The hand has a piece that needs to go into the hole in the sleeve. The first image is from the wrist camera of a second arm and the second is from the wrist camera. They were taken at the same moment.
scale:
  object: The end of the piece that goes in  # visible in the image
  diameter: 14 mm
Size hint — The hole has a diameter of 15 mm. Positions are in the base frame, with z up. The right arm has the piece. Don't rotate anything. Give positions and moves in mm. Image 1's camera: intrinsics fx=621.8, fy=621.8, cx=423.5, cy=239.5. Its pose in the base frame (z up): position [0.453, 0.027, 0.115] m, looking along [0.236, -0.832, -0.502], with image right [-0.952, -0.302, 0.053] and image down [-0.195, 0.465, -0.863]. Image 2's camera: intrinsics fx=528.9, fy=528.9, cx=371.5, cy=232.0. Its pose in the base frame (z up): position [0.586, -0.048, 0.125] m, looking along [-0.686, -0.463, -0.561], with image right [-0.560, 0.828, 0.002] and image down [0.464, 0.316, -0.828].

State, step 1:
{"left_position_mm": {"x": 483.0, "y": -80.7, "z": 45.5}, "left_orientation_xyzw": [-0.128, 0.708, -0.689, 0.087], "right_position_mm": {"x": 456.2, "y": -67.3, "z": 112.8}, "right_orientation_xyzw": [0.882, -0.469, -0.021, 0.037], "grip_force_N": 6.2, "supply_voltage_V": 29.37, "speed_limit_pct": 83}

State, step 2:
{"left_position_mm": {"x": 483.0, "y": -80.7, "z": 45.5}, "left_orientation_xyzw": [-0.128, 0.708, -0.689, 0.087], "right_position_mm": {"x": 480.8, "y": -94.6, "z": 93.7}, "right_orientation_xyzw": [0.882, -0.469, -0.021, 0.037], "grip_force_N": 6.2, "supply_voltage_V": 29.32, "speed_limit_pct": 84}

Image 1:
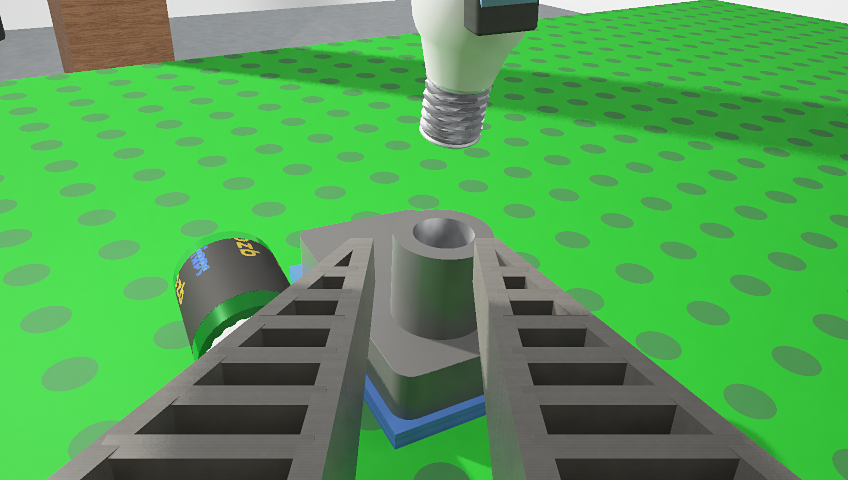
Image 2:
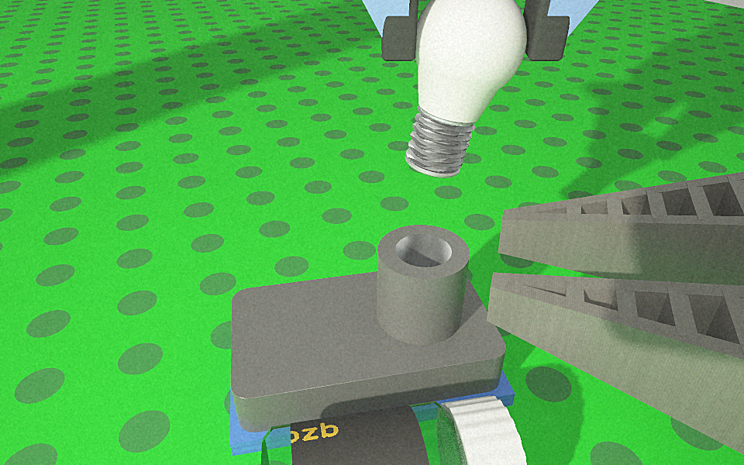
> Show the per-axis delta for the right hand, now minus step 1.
{"x": 24.6, "y": -27.3, "z": -19.1}
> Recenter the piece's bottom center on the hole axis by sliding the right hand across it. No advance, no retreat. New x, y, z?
{"x": 480.6, "y": -95.4, "z": 93.7}
